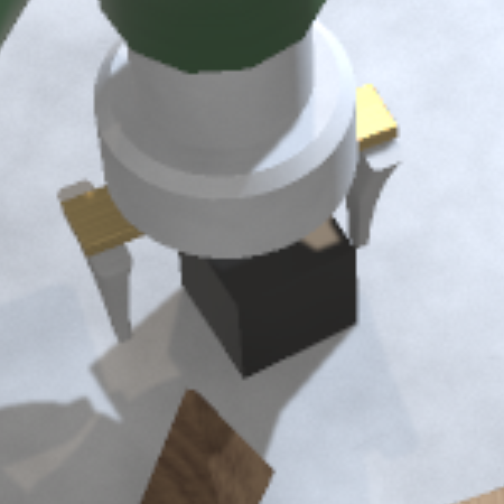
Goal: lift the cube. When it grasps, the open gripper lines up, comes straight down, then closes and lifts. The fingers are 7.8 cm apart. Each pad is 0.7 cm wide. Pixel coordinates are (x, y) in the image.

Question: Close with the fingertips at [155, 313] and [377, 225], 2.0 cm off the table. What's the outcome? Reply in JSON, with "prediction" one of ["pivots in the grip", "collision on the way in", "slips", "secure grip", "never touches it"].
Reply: {"prediction": "secure grip"}
